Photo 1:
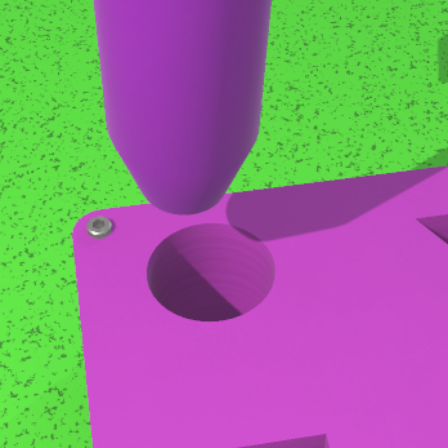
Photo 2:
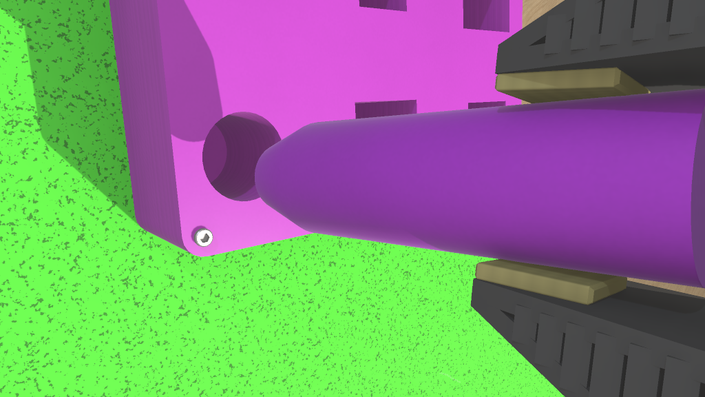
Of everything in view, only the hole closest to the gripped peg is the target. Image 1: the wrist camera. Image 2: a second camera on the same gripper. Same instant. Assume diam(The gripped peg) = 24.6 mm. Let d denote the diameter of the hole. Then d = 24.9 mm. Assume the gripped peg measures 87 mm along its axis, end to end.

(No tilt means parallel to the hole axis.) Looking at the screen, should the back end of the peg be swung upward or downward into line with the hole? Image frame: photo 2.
downward

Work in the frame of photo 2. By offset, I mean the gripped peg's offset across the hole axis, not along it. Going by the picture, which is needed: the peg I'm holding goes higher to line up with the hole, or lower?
higher

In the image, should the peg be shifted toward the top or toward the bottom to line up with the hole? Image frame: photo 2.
Toward the top

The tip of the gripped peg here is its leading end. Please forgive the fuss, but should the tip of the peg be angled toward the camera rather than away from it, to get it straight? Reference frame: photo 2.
No

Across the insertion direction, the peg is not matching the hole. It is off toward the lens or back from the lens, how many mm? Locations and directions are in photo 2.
Toward the lens, 1.2 mm.

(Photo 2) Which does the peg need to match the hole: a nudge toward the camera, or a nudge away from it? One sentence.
It needs a nudge away from the camera.
